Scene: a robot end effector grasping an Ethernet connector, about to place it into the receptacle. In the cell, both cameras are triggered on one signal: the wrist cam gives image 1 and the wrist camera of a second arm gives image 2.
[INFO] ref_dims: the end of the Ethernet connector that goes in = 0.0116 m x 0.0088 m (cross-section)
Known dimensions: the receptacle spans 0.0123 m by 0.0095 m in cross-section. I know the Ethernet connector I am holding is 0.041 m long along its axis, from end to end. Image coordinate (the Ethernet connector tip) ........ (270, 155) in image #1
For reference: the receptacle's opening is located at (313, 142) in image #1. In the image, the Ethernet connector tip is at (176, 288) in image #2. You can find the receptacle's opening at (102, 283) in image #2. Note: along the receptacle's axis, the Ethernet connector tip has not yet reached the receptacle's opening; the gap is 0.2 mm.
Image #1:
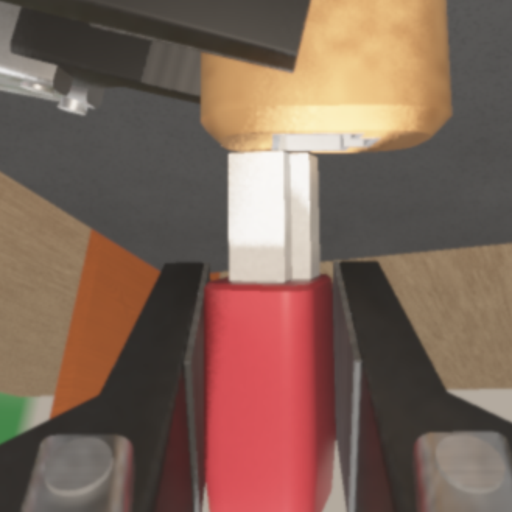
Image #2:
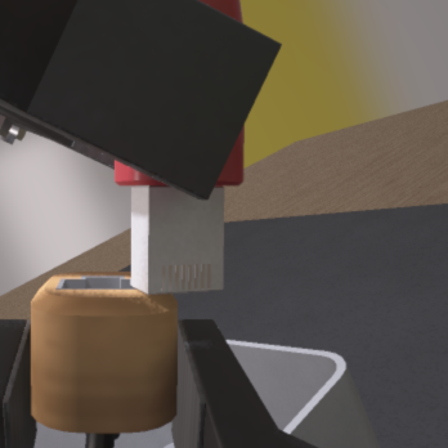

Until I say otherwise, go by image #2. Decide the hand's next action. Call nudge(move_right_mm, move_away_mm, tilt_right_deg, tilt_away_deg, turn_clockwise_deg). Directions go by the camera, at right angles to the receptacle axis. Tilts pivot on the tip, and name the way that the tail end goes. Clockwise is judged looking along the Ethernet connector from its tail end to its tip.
nudge(-11.0, 3.8, 0, 0, 17)
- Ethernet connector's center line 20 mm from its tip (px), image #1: (271, 320)
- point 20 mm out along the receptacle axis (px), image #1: (317, 335)
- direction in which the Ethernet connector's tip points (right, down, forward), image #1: [-0.01, -0.99, 0.13]
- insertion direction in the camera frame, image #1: [-0.01, -0.99, 0.13]
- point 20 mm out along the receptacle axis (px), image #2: (102, 154)
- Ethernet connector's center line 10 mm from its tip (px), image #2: (176, 220)
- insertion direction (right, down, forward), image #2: [0.00, 1.00, 0.04]
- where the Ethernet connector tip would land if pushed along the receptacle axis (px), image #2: (176, 289)
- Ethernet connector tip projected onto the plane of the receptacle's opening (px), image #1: (270, 154)
